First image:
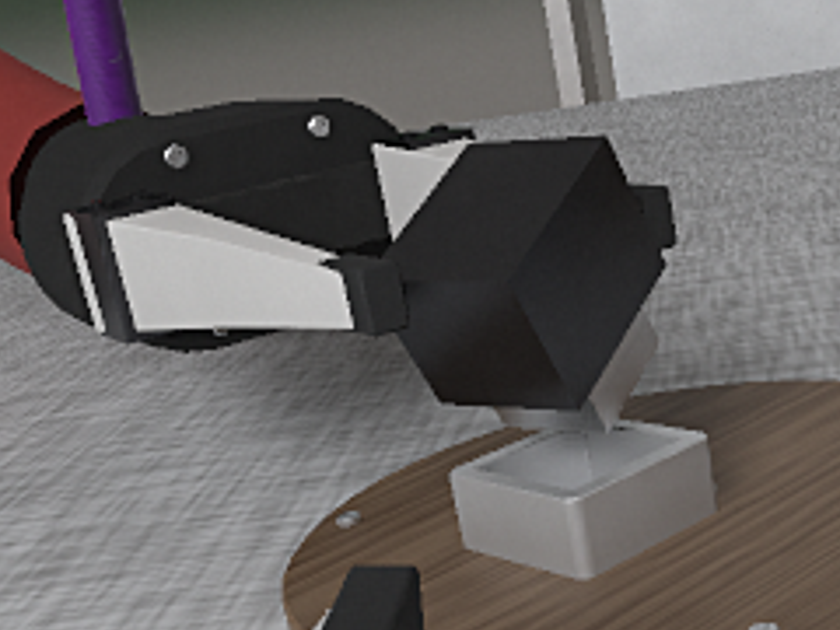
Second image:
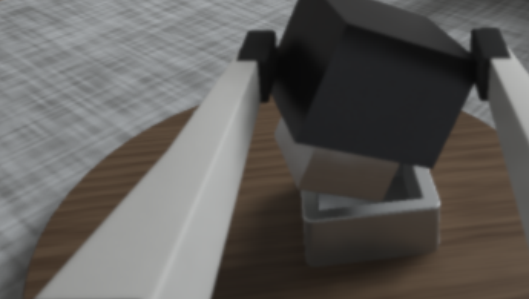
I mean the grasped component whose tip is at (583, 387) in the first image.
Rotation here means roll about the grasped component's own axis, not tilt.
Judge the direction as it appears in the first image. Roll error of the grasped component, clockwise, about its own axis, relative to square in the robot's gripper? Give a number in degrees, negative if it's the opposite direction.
-24
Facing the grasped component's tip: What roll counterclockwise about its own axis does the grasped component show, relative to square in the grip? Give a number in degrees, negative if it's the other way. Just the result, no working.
-24
